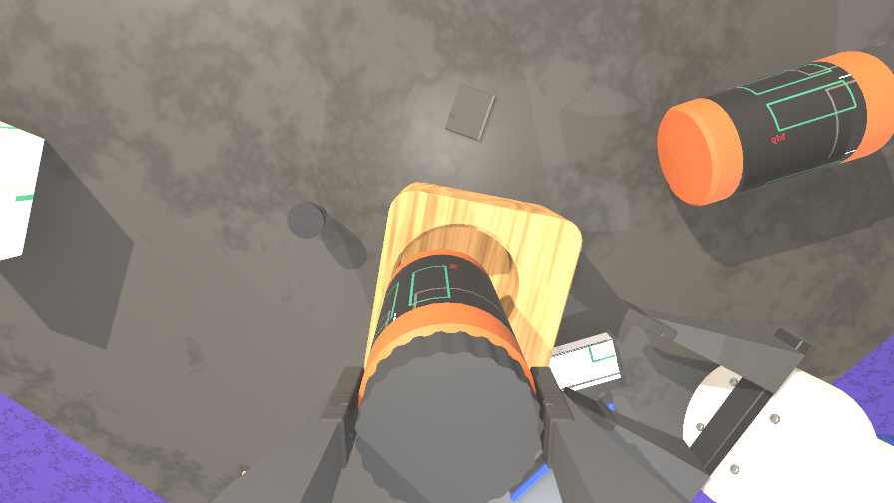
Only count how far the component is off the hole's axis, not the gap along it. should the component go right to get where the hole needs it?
yes
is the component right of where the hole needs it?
no
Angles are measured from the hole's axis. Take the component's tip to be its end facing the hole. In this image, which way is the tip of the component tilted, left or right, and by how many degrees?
Left, 2 degrees
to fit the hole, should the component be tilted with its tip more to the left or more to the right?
right
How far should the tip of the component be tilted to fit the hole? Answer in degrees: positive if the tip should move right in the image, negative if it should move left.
+2°
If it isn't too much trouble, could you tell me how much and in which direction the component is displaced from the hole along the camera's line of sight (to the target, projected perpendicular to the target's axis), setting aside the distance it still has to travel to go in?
5.0 mm away from the camera
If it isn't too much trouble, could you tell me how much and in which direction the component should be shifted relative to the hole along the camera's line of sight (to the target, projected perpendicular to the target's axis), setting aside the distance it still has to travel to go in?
5.0 mm toward the camera
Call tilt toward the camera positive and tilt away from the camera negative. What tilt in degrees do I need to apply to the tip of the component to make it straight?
-2°
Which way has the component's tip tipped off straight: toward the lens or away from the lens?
Toward the lens, by 2°.
